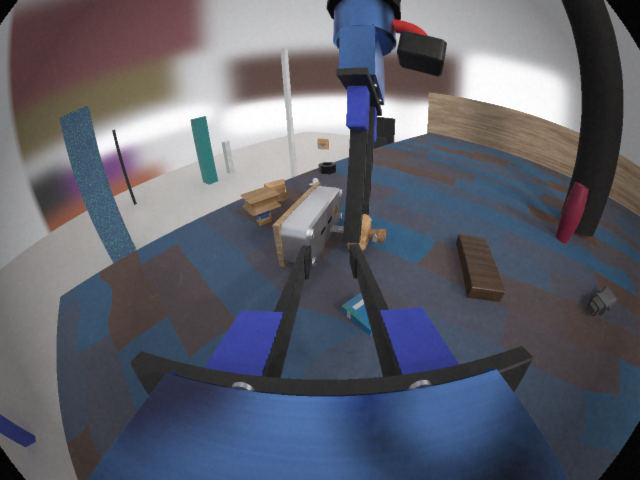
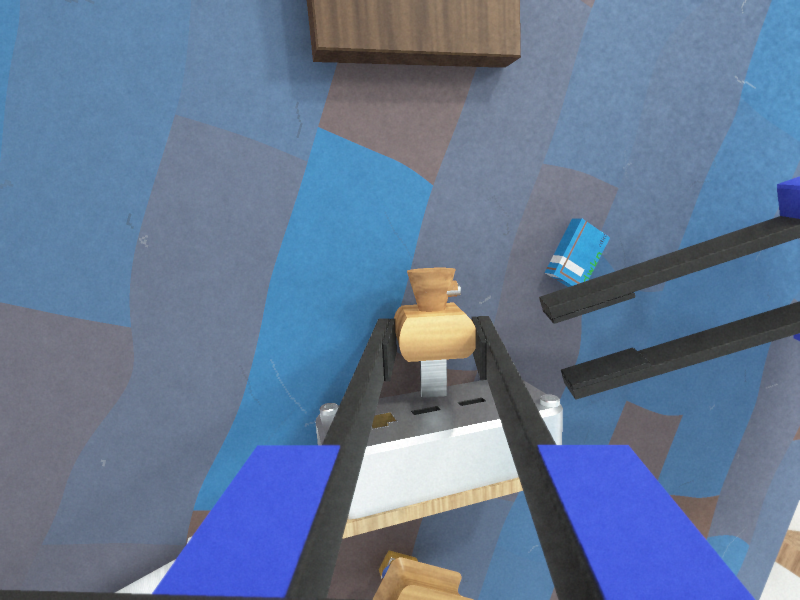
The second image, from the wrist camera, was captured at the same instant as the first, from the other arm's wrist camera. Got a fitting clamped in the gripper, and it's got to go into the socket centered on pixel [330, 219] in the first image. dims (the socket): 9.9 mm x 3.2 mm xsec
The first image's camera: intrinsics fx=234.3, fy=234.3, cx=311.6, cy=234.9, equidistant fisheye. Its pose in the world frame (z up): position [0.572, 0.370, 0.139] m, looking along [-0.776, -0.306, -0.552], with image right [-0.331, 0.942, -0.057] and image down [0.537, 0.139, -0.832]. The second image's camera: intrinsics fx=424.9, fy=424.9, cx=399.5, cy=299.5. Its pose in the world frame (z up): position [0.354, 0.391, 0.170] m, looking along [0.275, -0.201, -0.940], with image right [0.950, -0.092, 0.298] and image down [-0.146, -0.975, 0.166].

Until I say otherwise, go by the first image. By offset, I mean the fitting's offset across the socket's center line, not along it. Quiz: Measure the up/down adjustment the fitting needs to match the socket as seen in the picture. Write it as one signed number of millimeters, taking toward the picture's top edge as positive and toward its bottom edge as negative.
+6.8 mm
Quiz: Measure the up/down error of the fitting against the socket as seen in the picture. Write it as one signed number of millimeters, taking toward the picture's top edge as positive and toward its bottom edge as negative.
-6.8 mm
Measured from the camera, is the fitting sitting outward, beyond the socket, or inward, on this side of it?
Inward
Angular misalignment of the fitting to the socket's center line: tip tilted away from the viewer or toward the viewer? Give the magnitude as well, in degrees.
1.1 degrees away
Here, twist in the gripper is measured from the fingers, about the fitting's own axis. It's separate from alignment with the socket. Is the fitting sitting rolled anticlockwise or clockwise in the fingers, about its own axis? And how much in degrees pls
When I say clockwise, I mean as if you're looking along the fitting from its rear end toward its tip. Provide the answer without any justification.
9.1 degrees anticlockwise
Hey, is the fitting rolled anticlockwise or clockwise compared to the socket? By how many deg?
12.3 degrees clockwise
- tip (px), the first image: [331, 228]
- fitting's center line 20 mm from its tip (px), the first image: [353, 231]
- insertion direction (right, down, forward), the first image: [-0.93, -0.16, 0.34]
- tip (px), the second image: [433, 395]
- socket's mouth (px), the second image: [425, 410]
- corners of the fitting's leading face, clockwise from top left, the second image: [421, 394], [445, 393], [446, 396], [422, 397]
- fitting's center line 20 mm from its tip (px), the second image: [432, 344]
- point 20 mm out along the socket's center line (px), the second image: [423, 357]
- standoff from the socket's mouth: 2.9 mm
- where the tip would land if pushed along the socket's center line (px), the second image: [434, 402]
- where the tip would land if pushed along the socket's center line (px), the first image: [328, 227]
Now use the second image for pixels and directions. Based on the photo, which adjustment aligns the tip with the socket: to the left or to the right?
left
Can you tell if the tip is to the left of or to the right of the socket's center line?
right
